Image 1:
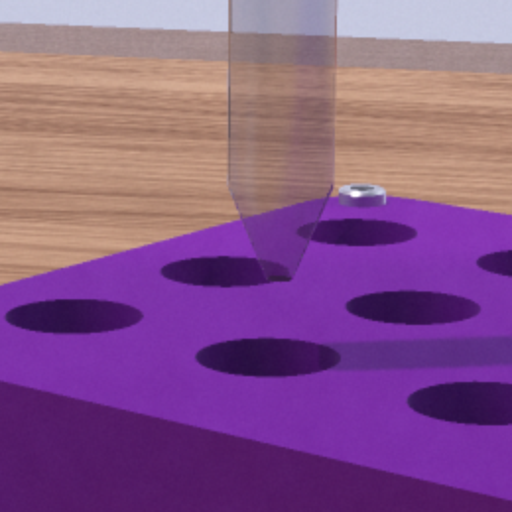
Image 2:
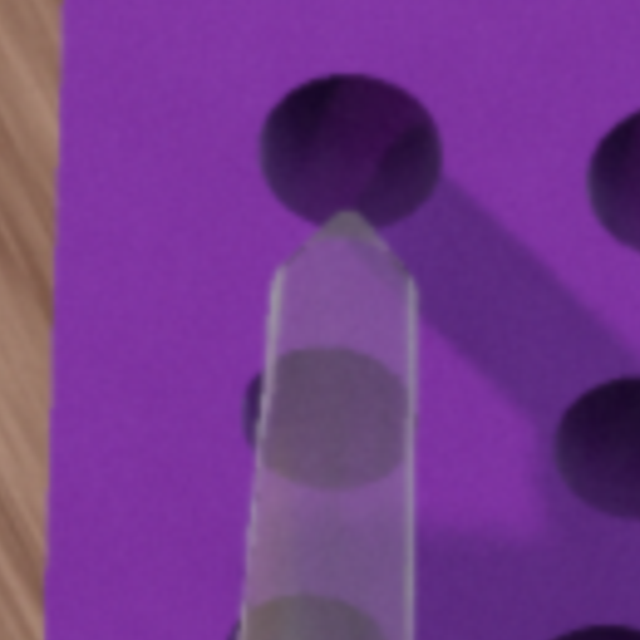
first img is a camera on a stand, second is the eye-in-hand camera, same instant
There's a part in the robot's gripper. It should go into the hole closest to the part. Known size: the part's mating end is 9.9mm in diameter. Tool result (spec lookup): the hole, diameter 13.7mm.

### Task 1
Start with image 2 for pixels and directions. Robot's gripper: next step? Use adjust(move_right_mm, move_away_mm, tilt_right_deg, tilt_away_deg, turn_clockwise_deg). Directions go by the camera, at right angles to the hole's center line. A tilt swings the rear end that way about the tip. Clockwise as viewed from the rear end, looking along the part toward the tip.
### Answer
adjust(-0.1, -1.1, 0, 0, 0)
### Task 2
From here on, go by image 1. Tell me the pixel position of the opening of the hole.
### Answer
(268, 357)
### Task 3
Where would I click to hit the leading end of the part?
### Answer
(279, 278)
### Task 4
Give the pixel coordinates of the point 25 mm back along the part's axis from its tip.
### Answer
(282, 13)
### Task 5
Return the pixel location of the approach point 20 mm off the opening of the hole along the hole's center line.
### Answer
(269, 148)
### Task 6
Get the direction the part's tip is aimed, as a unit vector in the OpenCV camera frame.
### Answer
[-0.01, 0.98, 0.22]
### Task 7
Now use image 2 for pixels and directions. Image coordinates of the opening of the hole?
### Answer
(350, 153)
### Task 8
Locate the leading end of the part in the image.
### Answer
(347, 225)
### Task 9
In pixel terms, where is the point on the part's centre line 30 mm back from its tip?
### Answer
(333, 499)
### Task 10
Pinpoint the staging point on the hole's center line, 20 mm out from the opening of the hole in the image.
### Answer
(342, 312)
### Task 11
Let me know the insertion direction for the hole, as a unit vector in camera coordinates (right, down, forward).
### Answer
[0.11, -0.40, 0.91]
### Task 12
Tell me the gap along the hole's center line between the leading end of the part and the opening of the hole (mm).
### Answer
8 mm
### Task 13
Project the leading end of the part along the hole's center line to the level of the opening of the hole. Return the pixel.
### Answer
(350, 167)
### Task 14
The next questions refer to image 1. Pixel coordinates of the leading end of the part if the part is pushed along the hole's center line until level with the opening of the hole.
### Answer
(278, 358)
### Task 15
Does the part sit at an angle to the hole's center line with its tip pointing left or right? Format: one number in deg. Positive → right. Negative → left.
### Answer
0
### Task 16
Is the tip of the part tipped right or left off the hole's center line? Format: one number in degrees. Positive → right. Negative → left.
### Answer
0
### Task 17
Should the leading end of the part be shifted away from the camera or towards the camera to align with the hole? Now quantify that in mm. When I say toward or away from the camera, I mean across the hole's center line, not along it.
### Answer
away, 1 mm
